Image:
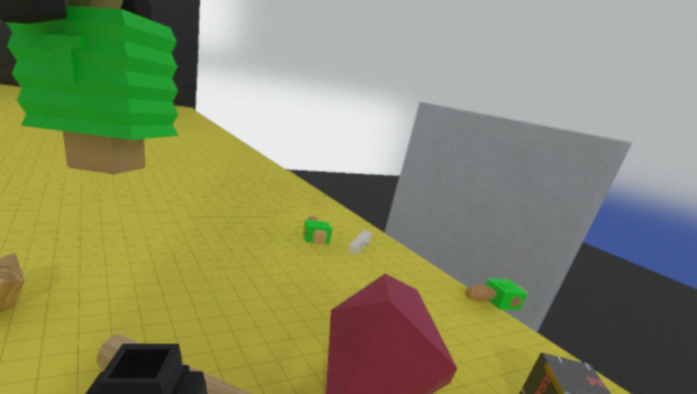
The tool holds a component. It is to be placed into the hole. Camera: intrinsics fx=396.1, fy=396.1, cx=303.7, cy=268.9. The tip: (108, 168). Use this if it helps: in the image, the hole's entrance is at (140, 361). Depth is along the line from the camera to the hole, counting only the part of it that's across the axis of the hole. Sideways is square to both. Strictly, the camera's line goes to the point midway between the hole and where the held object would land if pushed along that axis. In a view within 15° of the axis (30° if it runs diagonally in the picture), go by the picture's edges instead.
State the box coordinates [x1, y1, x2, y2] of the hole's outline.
[106, 347, 170, 377]
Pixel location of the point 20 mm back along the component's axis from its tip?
(99, 72)
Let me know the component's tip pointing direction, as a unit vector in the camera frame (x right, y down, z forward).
[-0.09, 0.92, 0.38]
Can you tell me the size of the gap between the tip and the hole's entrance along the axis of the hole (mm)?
55
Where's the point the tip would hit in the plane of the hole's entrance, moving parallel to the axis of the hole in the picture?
(147, 359)
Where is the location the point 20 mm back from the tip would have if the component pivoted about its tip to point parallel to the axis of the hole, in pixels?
(88, 72)
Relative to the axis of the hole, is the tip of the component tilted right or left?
left
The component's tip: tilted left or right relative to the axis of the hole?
left
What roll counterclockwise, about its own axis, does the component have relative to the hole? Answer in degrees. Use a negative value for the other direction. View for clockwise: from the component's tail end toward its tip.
-13
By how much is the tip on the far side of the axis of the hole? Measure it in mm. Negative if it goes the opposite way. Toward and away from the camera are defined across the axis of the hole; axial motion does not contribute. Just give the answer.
0
